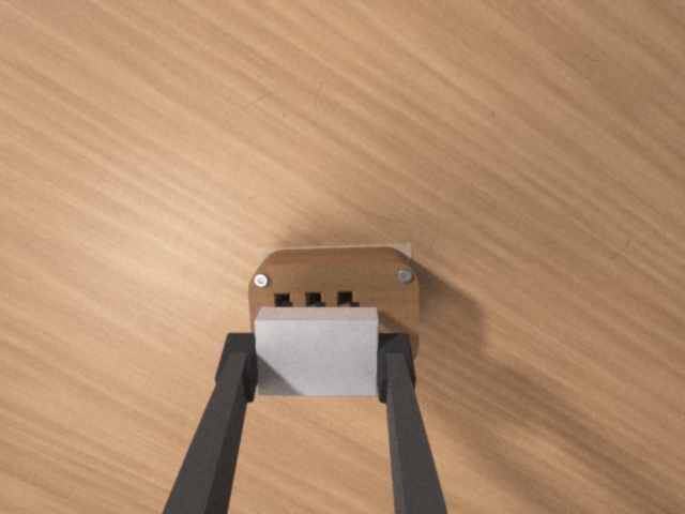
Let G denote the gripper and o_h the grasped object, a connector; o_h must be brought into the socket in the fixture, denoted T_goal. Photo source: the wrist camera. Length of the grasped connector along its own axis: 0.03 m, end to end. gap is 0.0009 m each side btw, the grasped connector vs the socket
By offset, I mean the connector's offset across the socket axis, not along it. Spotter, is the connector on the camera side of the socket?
Yes

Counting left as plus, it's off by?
-2.6 mm

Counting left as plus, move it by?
2.6 mm

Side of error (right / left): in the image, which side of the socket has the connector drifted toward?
Right

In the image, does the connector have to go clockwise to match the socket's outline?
No.

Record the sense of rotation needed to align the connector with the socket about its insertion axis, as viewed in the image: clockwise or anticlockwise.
anticlockwise

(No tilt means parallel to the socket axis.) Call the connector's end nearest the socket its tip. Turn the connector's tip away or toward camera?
away
